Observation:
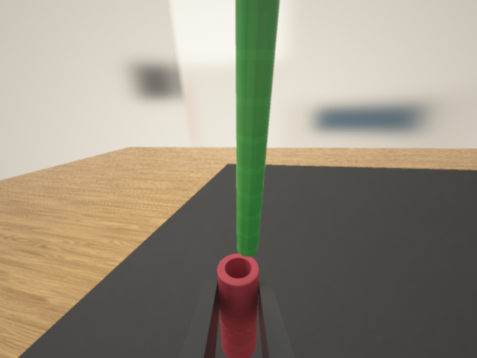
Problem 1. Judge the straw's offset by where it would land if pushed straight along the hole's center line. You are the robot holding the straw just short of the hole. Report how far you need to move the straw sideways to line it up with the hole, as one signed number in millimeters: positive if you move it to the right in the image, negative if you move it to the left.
-4 mm
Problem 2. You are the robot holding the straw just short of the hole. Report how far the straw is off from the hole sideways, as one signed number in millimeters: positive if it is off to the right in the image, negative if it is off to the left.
+4 mm
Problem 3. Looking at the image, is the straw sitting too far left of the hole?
No
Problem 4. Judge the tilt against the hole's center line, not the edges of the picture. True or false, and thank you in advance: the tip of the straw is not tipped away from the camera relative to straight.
False
